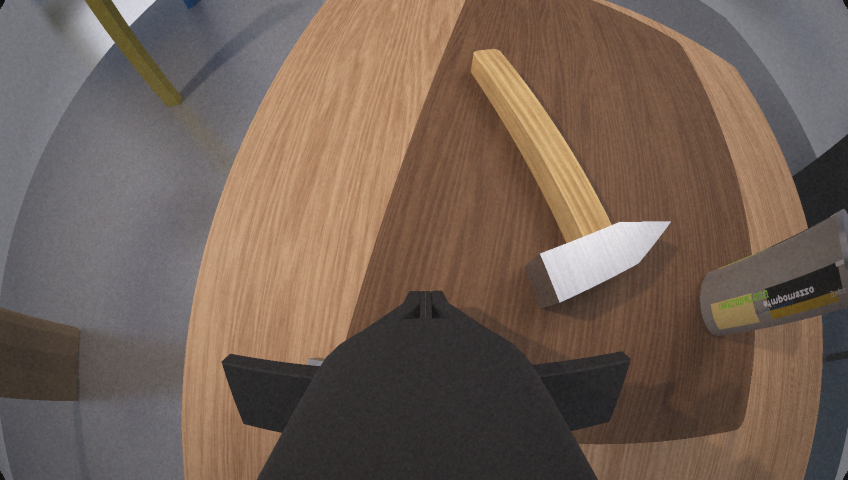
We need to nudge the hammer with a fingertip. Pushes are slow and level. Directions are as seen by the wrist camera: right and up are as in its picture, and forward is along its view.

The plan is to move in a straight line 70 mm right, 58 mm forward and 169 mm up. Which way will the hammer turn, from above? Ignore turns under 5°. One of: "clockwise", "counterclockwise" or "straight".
clockwise
